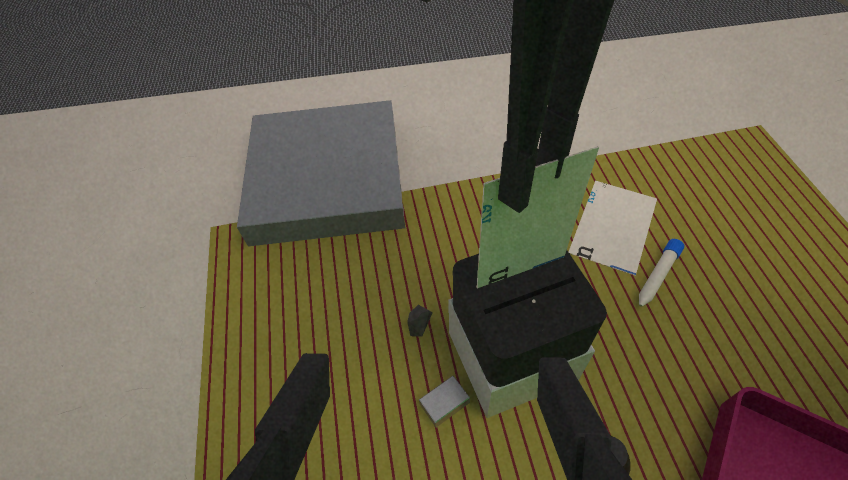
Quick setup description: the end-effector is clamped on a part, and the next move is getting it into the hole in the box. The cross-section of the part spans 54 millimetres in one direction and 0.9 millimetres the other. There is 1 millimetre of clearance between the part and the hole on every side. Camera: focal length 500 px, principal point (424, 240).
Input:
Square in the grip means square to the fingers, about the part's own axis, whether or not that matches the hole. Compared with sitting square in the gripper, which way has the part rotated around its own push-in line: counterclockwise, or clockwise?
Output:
It has rotated clockwise, by 25 degrees.
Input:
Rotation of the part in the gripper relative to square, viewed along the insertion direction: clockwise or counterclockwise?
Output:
Clockwise
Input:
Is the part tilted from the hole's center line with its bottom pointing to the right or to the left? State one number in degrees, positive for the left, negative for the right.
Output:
0
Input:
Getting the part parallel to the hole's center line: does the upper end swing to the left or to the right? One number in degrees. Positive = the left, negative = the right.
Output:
0
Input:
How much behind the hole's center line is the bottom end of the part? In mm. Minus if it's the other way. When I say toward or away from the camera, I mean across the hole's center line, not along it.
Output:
9
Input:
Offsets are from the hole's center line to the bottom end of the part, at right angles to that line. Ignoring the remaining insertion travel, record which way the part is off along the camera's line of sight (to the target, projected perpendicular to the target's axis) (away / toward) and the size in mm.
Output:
Away, 9 mm
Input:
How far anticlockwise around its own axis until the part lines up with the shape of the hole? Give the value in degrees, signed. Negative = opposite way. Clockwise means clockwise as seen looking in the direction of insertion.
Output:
0
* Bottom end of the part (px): (521, 272)
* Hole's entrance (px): (530, 295)
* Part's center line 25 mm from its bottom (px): (526, 246)
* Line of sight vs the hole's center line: 30°
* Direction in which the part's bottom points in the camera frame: [0.05, 0.58, 0.81]
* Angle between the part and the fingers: 0°
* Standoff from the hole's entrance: 7 mm
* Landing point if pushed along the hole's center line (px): (519, 278)
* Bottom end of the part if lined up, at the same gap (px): (531, 289)
